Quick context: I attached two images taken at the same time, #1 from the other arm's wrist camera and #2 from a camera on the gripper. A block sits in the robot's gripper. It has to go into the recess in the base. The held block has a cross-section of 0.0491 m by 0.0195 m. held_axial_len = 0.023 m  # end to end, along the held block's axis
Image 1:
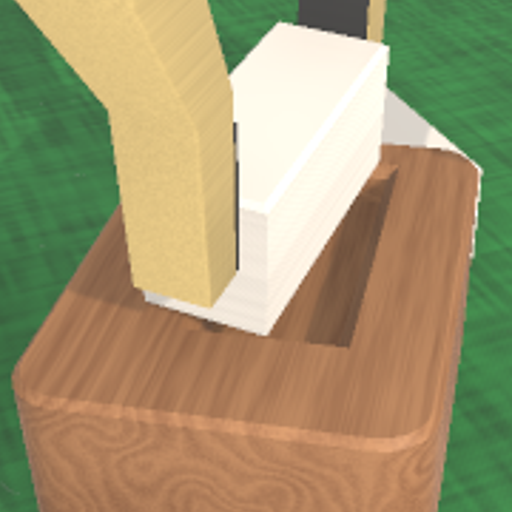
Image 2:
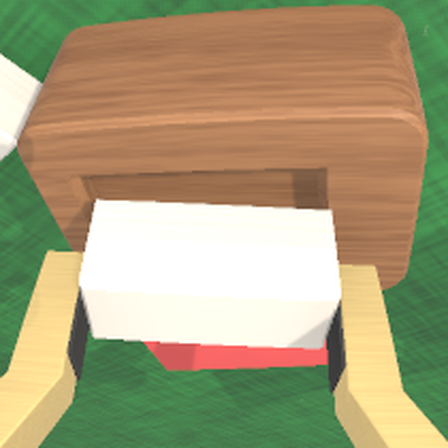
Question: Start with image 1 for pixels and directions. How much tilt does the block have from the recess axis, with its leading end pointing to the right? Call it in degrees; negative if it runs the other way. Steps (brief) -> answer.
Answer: Leading end at x=270, y=229
20 mm back along its center line: x=272, y=121
If it were straight, that would be at x=267, y=115
The difference has a component of 4.5 px to the right
At about 6.72 px/mm, that's 4.5 / 6.72 = 0.7 mm
Its tail end leans asin(0.7 / 20) = 2° that way, so its leading end points to the left
So: -2
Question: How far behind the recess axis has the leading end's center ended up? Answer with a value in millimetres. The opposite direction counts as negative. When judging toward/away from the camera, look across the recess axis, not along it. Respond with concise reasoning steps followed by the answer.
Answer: Image 1: leading end at x=270, y=229, recess at x=300, y=238
Image 2: leading end at x=212, y=232, recess at x=200, y=210
Let g be the gap along the axis, d the offset away from image 1's camera, and s the offset to the right in image 1
s ≈ -4.8 mm
In image 1 it looks 1.4 mm out along the axis: 0.85 g + 0.53 d + 0.01 s = 1.4
In image 2 it looks 3.3 mm across the axis (right is positive): -0.88 d - 0.47 s = 3.3
Solving: g = 2.4 mm, d = -1.2 mm
So: -1.2
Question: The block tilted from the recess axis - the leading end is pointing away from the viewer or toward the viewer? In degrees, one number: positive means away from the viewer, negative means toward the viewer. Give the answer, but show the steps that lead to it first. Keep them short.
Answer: Leading end at x=270, y=229
20 mm back along its center line: x=272, y=121
If it were straight, that would be at x=267, y=115
The difference has a component of 5.5 px toward the viewer
At about 3.01 px/mm, that's 5.5 / 3.01 = 1.8 mm
Its tail end leans asin(1.8 / 20) = 5° that way, so its leading end points away from the viewer
So: 5
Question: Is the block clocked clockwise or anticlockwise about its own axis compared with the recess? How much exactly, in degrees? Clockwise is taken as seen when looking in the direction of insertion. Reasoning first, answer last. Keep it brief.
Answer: Across its leading end, its midline runs from x=220, y=216 to x=322, y=243
Matched to the recess, that would run from x=217, y=222 to x=325, y=237
So it's rolled about 11° clockwise
So: clockwise, 11°
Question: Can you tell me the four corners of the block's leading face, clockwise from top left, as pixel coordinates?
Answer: x=277, y=143, x=372, y=166, x=263, y=335, x=153, y=303
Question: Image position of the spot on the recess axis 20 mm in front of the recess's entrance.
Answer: x=300, y=125
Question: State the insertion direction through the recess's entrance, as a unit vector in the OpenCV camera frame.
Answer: [0.01, 0.79, 0.62]
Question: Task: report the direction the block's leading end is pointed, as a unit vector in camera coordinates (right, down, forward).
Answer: [-0.02, 0.73, 0.69]
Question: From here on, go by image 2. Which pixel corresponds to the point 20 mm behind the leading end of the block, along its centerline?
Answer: x=209, y=308
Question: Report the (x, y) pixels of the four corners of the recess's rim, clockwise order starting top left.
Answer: x=76, y=182, x=317, y=175, x=319, y=239, x=105, y=241
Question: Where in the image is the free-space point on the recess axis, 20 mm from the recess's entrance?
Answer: x=188, y=289
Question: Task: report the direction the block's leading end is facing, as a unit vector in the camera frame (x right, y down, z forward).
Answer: [0.06, -0.78, 0.62]
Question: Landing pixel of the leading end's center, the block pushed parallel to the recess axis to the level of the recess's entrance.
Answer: x=213, y=223
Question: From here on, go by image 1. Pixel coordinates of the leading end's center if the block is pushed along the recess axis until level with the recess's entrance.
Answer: x=271, y=242
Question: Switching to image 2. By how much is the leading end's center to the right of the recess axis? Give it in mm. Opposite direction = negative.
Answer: 3.3
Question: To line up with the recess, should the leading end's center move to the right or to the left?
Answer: left
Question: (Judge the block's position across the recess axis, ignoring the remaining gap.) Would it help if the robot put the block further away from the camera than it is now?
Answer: No
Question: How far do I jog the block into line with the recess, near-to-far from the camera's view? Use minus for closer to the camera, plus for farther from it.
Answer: -3.7 mm
